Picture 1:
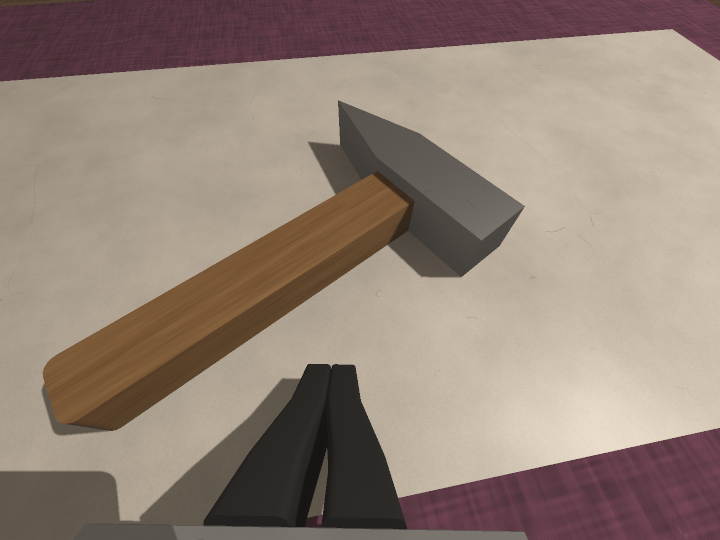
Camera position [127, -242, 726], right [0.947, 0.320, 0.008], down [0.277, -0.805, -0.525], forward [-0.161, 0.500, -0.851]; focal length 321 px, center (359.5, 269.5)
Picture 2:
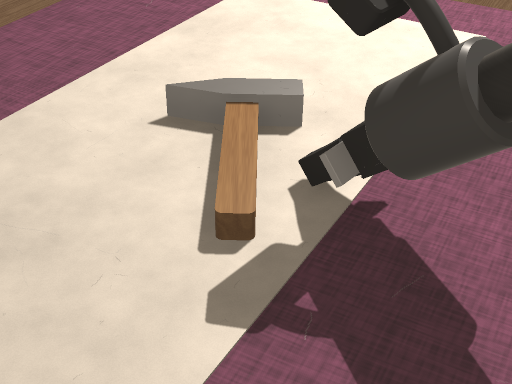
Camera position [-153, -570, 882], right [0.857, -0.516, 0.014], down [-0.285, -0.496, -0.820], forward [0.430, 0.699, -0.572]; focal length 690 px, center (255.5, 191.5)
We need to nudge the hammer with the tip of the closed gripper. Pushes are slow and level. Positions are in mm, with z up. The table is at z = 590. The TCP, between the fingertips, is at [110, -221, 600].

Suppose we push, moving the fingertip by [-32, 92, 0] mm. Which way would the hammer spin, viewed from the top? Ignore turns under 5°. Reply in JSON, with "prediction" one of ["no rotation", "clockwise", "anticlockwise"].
{"prediction": "clockwise"}

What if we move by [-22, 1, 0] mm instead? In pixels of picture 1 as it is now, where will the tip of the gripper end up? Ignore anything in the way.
[278, 367]
